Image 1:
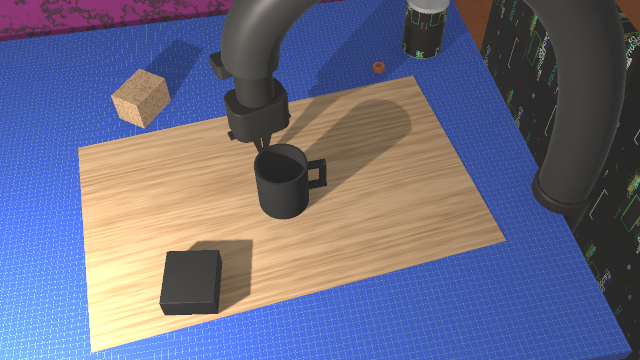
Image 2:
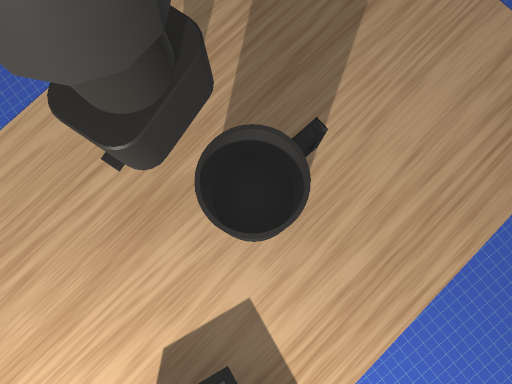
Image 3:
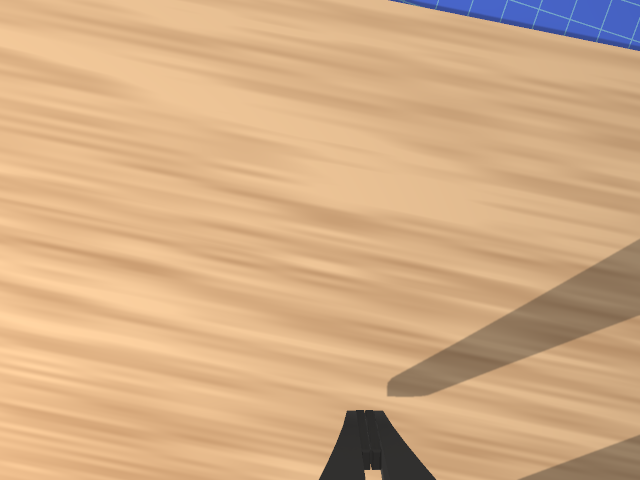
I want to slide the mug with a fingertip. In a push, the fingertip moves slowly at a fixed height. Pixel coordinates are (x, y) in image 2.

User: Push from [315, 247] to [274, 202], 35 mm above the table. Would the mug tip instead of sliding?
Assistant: No
